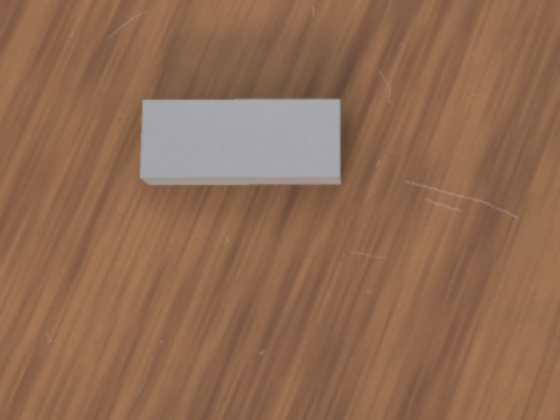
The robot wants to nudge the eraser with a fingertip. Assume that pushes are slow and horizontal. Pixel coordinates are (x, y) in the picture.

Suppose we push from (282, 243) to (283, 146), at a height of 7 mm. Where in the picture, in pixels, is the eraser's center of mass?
(243, 142)

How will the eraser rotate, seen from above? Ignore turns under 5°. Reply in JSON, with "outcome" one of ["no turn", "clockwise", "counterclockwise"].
{"outcome": "counterclockwise"}
